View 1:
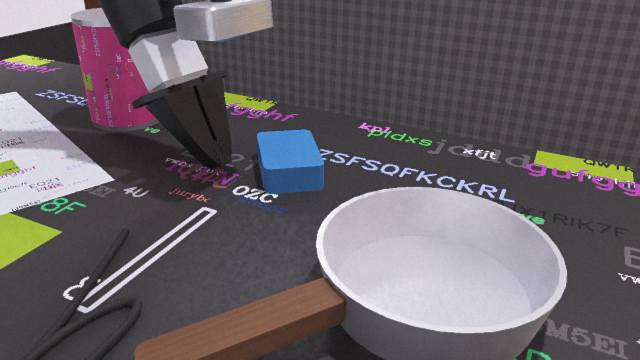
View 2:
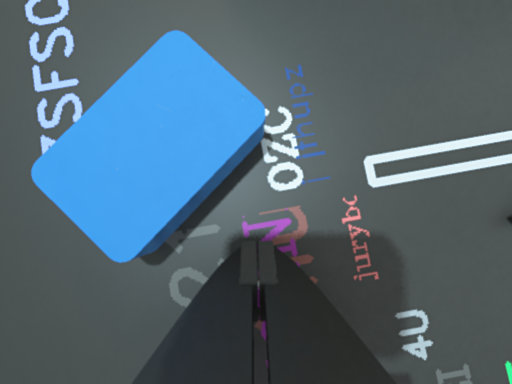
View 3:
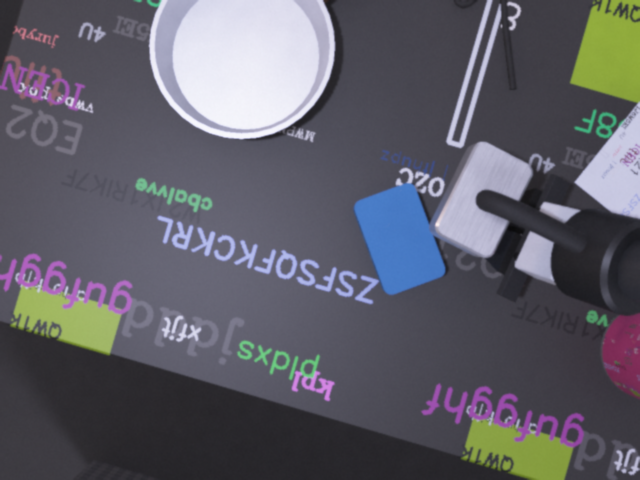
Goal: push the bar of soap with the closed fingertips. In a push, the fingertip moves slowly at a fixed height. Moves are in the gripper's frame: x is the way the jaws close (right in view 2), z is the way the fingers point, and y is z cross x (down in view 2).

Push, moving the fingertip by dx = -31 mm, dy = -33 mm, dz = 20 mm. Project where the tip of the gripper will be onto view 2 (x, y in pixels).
(179, 167)

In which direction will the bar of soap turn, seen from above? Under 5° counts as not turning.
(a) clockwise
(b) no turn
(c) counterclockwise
b
